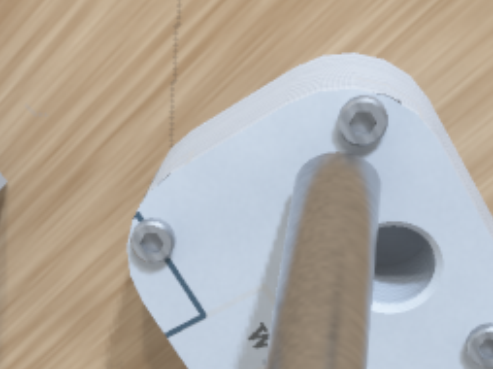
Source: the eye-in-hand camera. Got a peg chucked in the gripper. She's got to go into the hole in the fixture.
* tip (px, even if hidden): [337, 181]
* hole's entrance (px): [391, 268]
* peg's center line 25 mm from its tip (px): [318, 345]
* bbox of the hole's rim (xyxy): [347, 228, 435, 306]
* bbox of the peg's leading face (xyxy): [305, 154, 370, 206]
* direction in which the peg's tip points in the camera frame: [0.23, -0.73, 0.64]
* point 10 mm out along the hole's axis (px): [394, 305]
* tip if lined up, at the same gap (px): [391, 272]
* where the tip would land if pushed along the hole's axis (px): [338, 177]
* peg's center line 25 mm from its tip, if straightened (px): [334, 269]
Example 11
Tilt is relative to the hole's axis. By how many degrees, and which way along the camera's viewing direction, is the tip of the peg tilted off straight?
19° toward the camera
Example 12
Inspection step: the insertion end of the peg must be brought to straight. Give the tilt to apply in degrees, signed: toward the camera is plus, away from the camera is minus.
-19°
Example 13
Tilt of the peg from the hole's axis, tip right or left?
right
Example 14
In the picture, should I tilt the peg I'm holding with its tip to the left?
Yes
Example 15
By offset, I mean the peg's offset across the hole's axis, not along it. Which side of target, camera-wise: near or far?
Near.
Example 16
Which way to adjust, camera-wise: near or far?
Far.
